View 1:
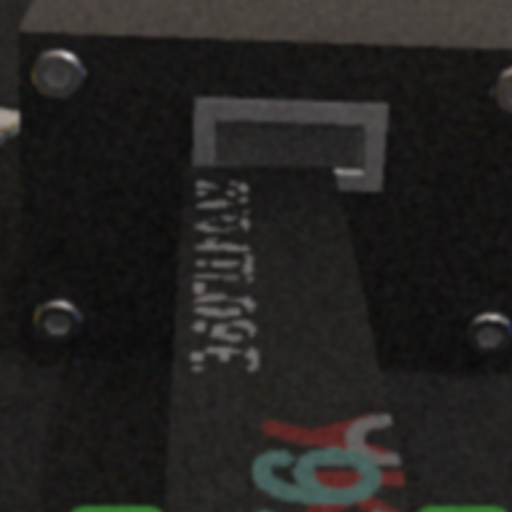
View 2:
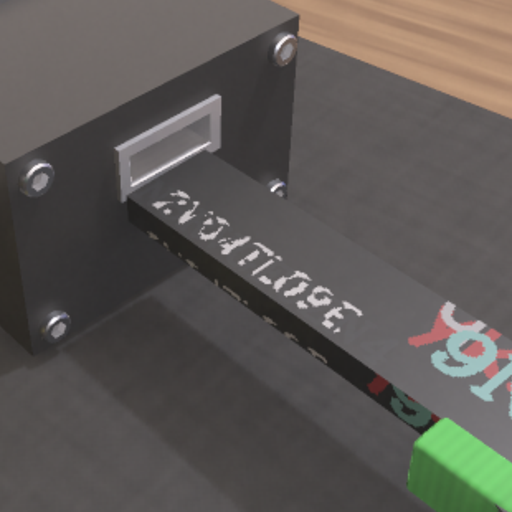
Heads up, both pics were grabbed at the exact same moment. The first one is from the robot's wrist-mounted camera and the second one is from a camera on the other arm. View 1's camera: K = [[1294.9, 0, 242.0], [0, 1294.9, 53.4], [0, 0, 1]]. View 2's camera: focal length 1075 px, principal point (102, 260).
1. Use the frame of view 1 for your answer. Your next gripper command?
Move the grasped slat 0.005 m to the right and 0.004 m nearer to the camera. Then push it straight in.
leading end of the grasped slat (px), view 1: (259, 187)
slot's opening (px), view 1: (289, 146)
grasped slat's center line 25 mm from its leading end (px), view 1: (265, 273)
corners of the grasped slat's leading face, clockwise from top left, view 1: (184, 164), (334, 165), (332, 209), (184, 208)
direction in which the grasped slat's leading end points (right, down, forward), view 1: [-0.02, -0.31, 0.95]
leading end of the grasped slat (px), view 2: (166, 184)
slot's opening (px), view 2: (171, 149)
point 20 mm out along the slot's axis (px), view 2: (243, 195)
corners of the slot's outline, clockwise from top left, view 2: (130, 157), (210, 114), (210, 142), (132, 185)
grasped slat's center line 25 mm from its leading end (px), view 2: (257, 245)
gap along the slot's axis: 0.003 m
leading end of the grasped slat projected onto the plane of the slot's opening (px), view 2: (157, 178)
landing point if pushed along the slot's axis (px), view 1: (258, 178)
